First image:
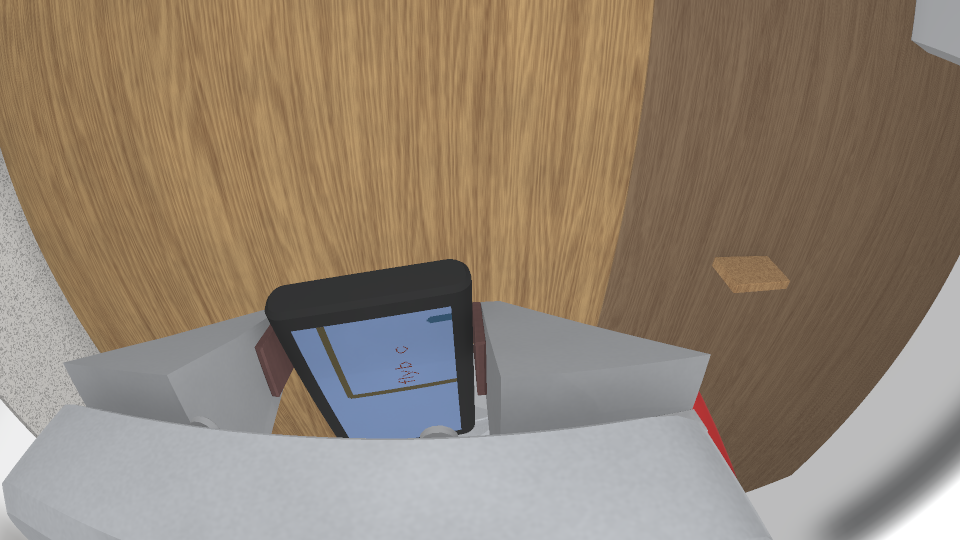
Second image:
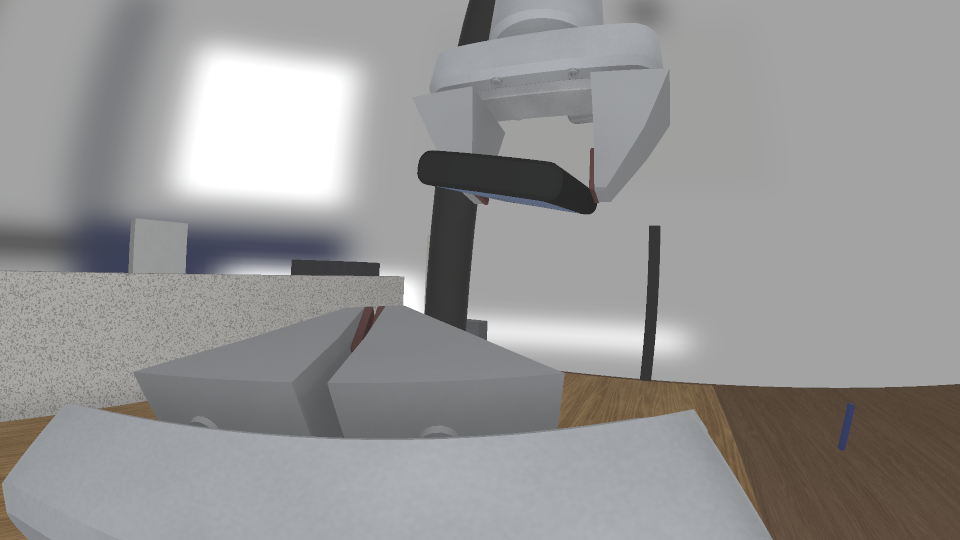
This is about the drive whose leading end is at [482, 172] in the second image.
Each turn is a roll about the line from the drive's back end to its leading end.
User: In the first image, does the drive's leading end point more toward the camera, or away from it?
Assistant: Away
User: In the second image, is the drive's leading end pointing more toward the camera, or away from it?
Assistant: Toward
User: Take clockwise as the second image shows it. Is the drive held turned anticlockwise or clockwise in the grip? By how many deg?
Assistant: Clockwise, 10°
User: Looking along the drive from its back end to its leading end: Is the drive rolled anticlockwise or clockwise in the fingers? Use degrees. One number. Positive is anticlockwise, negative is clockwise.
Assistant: 10
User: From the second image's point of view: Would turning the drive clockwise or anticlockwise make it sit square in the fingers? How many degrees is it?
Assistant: Anticlockwise, 10°
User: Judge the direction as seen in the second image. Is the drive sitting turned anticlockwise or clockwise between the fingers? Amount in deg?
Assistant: Clockwise, 10°
